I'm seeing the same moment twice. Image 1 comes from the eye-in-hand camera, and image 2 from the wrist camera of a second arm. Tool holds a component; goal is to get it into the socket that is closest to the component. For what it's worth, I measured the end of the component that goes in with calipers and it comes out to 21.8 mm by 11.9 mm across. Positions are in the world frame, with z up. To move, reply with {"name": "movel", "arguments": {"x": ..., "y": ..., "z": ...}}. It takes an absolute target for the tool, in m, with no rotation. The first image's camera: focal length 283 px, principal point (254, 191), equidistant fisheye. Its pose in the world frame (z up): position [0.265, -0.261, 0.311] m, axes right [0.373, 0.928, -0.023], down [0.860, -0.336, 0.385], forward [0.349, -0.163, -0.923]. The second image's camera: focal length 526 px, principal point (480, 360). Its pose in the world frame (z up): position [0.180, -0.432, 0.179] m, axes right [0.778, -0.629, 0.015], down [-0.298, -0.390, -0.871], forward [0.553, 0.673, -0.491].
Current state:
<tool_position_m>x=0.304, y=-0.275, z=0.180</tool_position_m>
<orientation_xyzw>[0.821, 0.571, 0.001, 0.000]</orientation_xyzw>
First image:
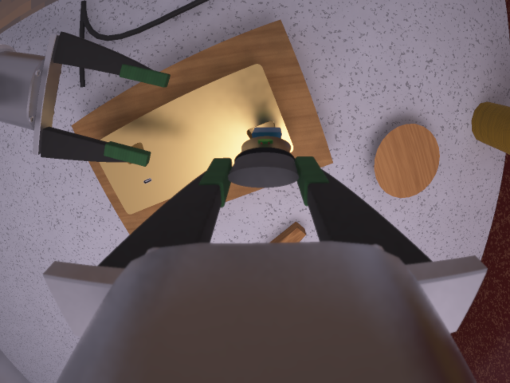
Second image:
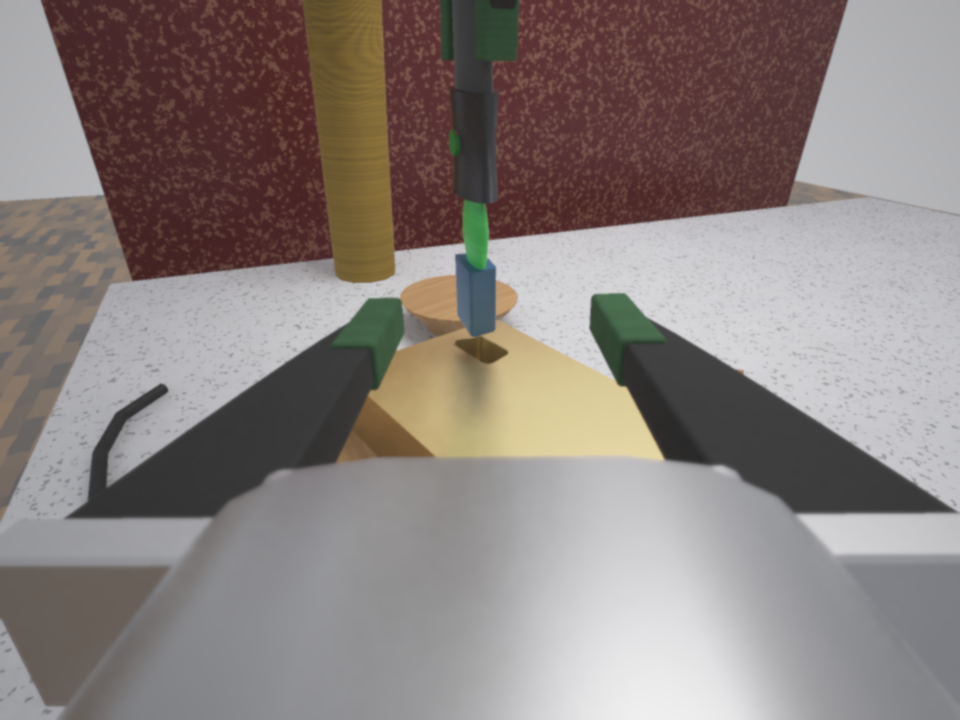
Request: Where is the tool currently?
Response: x=0.304, y=-0.275, z=0.180

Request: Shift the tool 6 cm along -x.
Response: {"name": "movel", "arguments": {"x": 0.244, "y": -0.275, "z": 0.180}}

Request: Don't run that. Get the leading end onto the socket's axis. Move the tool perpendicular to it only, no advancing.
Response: {"name": "movel", "arguments": {"x": 0.304, "y": -0.279, "z": 0.180}}
